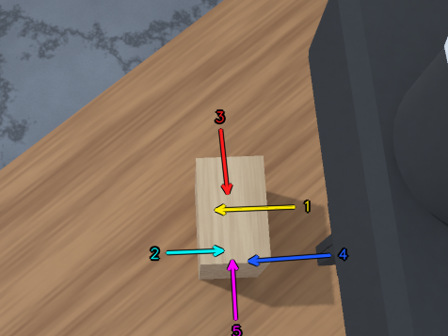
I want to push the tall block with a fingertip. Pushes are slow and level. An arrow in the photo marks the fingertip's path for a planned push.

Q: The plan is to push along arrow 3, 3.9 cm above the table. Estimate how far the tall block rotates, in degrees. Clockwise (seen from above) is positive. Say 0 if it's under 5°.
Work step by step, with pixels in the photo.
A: The push goes from (220, 130) to (227, 192).
In the photo, it goes mostly down.
The center of mass is at (228, 221).
The push's line passes through the center of mass.
Pushing down, through the center of mass, slides it with almost no turn.
Answer: 0
